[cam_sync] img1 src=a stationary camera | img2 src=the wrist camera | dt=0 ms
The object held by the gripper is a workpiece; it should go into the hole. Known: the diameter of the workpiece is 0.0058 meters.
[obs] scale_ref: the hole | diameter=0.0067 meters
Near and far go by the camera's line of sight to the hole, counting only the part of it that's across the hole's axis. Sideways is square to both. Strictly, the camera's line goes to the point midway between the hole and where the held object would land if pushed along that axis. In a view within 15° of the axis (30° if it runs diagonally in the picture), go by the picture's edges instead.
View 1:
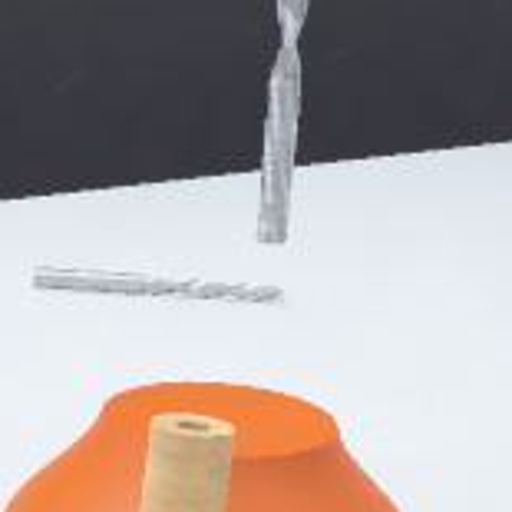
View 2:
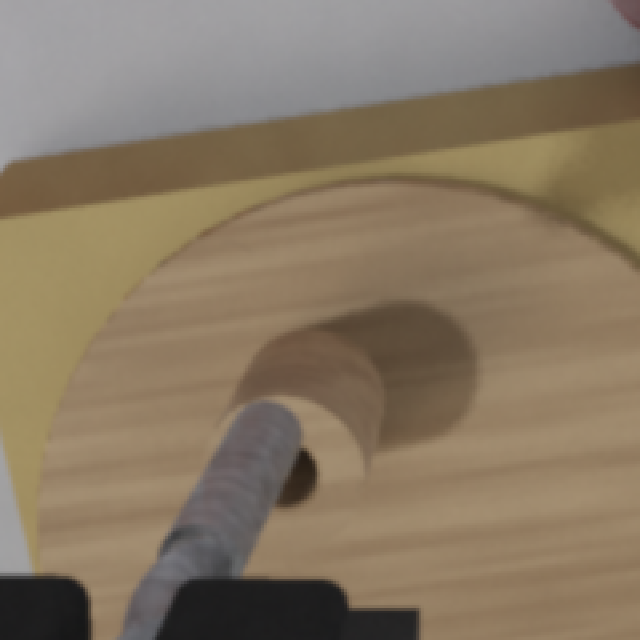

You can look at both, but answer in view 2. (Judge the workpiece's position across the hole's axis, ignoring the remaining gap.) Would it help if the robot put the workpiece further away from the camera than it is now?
Yes
